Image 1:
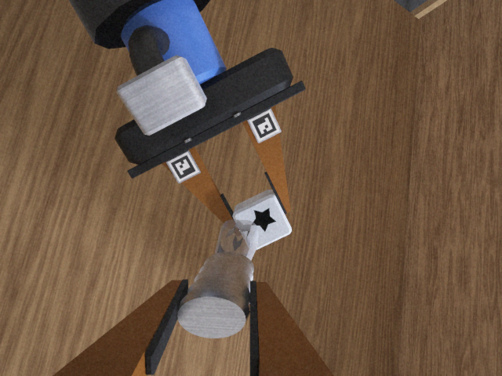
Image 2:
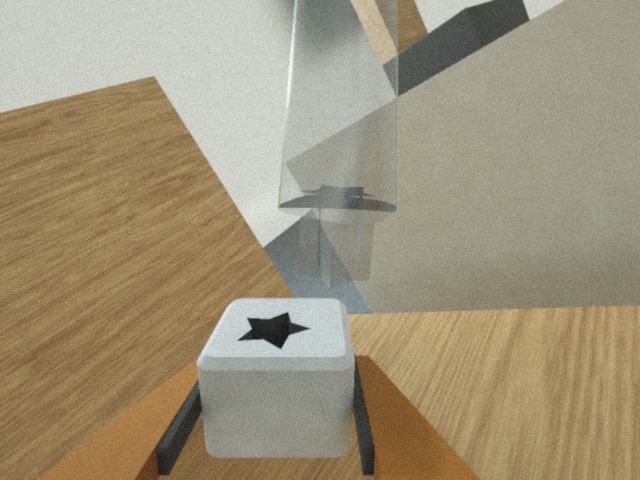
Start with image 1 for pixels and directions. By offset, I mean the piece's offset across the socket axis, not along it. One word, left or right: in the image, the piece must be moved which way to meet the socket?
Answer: right
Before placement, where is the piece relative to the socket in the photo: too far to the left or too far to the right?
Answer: It's too far to the left.
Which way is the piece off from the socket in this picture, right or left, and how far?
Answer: Left, 14.2 mm
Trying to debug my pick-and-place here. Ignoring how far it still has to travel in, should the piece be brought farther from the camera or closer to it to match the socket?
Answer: Closer
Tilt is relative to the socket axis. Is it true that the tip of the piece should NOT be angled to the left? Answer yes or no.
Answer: no
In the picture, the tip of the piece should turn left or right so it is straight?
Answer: left
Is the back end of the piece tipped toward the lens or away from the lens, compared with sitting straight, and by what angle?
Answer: Toward the lens, 3.2°
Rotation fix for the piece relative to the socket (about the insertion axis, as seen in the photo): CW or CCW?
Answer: CCW
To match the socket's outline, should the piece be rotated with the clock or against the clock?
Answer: against
